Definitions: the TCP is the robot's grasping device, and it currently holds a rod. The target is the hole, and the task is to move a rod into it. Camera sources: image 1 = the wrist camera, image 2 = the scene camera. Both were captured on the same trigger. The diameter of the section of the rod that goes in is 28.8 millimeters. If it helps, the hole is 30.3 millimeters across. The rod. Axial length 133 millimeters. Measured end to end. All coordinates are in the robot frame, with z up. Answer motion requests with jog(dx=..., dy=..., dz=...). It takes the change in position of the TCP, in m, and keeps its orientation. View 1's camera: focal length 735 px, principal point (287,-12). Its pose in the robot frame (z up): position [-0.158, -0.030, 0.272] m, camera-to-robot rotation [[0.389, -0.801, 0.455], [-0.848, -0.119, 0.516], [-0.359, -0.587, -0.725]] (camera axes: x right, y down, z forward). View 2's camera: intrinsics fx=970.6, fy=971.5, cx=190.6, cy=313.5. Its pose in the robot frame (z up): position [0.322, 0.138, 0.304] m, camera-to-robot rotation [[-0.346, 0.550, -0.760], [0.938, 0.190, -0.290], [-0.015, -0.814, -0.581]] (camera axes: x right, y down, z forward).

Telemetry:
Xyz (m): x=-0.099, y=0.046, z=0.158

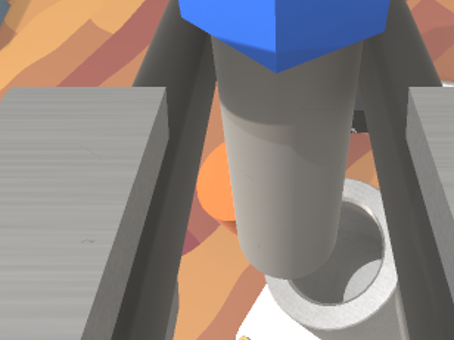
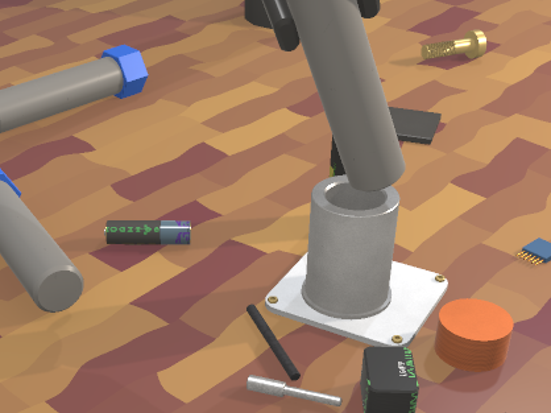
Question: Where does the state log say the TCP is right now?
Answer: x=-0.099, y=0.046, z=0.158
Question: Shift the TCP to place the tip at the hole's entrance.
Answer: jog(dx=0.002, dy=-0.010, dz=-0.011)
